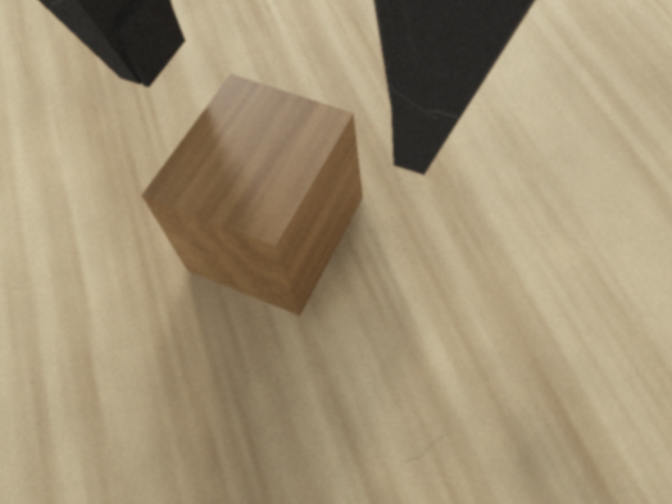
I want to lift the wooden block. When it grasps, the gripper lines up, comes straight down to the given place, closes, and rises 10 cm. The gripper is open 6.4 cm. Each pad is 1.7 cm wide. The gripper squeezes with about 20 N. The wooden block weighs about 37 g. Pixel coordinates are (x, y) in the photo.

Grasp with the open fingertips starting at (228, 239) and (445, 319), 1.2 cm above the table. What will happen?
A finger hits the wooden block on the way in.
